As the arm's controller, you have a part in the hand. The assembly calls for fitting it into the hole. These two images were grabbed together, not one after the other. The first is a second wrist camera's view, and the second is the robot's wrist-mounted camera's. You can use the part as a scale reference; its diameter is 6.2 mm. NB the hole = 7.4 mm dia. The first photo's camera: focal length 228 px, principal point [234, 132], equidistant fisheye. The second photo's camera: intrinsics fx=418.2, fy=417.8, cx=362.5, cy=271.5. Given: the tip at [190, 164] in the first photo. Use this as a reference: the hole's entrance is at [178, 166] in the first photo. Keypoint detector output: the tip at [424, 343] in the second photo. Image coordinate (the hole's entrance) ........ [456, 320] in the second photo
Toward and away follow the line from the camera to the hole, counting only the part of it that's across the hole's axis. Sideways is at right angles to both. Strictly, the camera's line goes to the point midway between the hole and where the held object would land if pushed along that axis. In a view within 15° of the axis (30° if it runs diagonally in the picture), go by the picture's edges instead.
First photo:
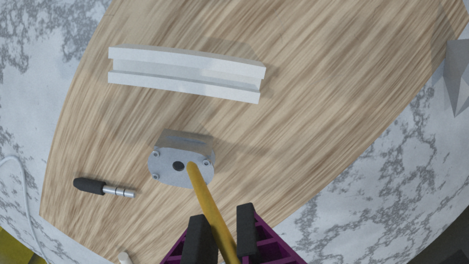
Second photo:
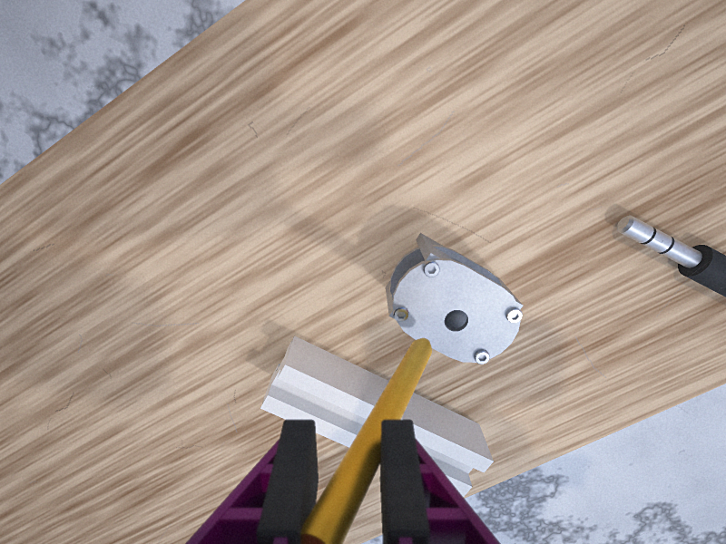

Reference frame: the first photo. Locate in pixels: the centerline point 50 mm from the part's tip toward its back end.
[220, 231]

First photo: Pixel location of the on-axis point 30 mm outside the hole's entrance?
[167, 201]

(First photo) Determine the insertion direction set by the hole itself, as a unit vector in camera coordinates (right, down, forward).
[-0.02, -0.44, 0.90]

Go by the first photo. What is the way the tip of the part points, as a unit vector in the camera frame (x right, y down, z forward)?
[-0.37, -0.38, 0.85]

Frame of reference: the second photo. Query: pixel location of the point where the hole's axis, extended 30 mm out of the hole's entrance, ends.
[482, 377]

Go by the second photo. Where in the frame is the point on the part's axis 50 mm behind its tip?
[365, 454]

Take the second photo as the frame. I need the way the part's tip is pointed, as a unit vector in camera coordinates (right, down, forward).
[0.35, -0.25, 0.90]

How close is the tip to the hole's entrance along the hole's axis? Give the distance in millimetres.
7.7 mm

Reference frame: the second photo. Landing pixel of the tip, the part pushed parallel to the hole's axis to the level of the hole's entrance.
[420, 331]

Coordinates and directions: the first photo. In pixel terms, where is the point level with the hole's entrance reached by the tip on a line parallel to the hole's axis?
[192, 156]

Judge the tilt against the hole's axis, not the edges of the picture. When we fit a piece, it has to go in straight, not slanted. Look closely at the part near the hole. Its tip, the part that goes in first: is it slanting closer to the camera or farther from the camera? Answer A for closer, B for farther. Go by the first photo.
B

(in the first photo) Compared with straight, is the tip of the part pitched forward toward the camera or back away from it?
The tip is pitched back away from the camera.

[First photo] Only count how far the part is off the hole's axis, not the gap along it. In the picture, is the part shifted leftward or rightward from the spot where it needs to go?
It's shifted rightward.

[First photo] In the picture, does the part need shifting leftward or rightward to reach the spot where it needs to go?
It needs shifting leftward.

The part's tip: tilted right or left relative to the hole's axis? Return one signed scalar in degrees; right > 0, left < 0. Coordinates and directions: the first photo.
-18

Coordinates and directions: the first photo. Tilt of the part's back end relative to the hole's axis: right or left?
Right

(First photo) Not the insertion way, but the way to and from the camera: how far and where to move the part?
9.5 mm farther from the camera

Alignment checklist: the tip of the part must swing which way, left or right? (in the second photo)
left
